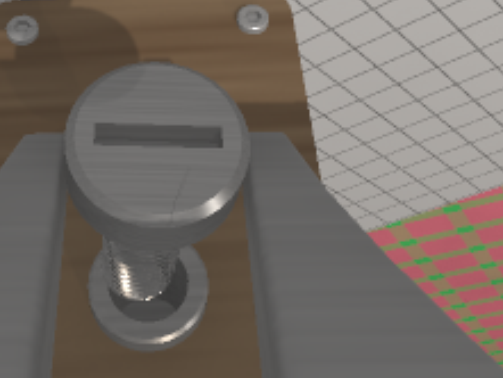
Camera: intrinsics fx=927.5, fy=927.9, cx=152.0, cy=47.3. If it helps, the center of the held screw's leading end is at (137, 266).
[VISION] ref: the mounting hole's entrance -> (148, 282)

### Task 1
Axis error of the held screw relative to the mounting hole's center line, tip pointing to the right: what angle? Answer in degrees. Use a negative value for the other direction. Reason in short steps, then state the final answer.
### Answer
Tip at (137, 266)
20 mm back along its center line: (150, 187)
If it were straight, that would be at (133, 182)
The difference has a component of 16.6 px to the right
At about 11.15 px/mm, that's 16.6 / 11.15 = 1.5 mm
Its back end leans asin(1.5 / 20) = 4° that way, so its tip points to the left
Answer: -4
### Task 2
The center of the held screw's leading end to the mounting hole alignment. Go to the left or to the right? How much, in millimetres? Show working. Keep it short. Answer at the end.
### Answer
Tip at (137, 266), mounting hole at (148, 282)
Gap along the axis ≈ 1.6 mm
Pushed straight in, it lands at (137, 272)
Its miss has a component of 9.7 px to the left
Scale that way ≈ 9.21 px/mm
Offset = 9.7 / 9.21 = 1.1 mm
Answer: right, 1.1 mm
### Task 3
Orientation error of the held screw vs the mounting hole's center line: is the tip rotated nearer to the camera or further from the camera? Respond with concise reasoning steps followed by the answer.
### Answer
If it were straight, the held screw would be seen about 22° from end-on
It's seen about 20° from end-on
Its back end leans 22 - 20 = 2° nearer to the camera, so its tip points further from the camera
Answer: further
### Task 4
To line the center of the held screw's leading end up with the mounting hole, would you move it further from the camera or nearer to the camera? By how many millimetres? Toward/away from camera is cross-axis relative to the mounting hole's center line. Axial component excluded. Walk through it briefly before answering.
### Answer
Tip at (137, 266), mounting hole at (148, 282)
Gap along the axis ≈ 1.6 mm
Pushed straight in, it lands at (137, 272)
Its miss has a component of 10.7 px further from the camera
Scale that way ≈ 8.86 px/mm
Offset = 10.7 / 8.86 = 1.2 mm
Answer: nearer, 1.2 mm
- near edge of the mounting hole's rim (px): (149, 322)
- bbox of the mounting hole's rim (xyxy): [108, 244, 188, 322]
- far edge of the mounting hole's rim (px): (146, 244)
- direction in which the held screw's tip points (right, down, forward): [-0.07, 0.55, 0.83]
